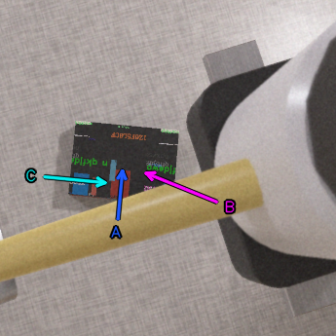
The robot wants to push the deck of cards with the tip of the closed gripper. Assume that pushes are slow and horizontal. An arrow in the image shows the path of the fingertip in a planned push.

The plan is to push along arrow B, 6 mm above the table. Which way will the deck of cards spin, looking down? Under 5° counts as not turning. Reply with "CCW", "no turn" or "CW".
no turn
